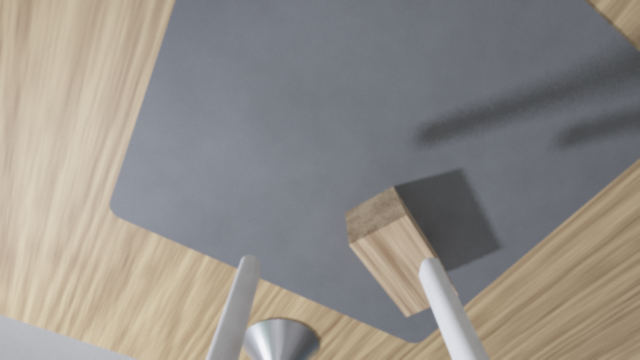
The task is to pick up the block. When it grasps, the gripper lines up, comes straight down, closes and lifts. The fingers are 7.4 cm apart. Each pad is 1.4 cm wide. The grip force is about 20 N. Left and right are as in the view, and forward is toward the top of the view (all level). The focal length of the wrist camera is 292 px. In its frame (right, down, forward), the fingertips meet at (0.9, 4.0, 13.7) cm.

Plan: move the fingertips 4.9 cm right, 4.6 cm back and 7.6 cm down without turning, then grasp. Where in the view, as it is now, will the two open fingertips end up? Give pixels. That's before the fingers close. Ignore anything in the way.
(347, 240) and (443, 241)

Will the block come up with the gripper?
Yes.
